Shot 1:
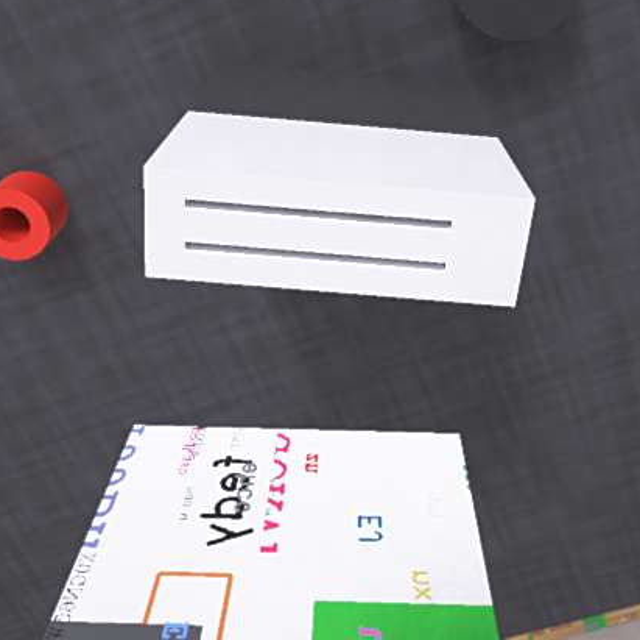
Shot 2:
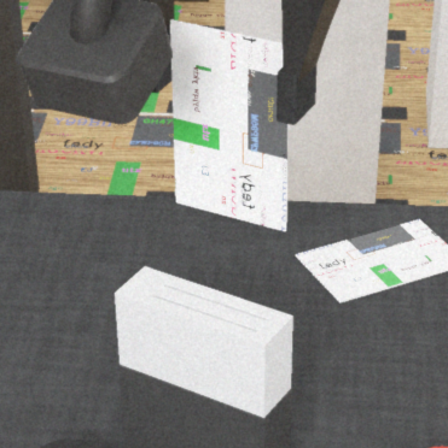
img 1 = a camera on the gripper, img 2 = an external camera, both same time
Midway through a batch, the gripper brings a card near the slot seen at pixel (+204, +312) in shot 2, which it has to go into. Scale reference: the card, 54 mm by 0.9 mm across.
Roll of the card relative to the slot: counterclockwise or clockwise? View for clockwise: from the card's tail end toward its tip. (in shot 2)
counterclockwise
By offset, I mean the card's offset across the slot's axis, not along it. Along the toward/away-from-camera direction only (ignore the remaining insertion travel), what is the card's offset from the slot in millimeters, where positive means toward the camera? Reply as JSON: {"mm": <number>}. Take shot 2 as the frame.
{"mm": -19.2}
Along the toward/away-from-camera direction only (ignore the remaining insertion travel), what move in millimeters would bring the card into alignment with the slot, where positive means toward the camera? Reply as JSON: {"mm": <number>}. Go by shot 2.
{"mm": 19.2}
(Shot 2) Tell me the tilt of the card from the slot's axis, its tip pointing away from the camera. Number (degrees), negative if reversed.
0
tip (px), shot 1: (296, 431)
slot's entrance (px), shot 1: (318, 215)
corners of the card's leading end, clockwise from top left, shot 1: (143, 424), (450, 433), (450, 437), (143, 429)
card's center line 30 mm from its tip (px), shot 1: (278, 590)
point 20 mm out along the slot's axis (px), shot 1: (313, 259)
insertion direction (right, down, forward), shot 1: [0.01, -0.34, 0.94]
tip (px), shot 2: (230, 216)
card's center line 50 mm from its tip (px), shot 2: (229, 113)
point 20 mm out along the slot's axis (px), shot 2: (203, 275)
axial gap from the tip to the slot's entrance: 37.9 mm
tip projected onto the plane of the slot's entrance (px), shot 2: (230, 287)
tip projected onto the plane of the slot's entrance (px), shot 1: (309, 311)
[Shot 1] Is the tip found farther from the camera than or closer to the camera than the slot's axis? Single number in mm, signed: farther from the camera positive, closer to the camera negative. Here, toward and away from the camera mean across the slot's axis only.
22.8
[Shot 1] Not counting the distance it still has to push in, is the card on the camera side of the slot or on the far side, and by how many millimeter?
On the far side, 22.8 mm.
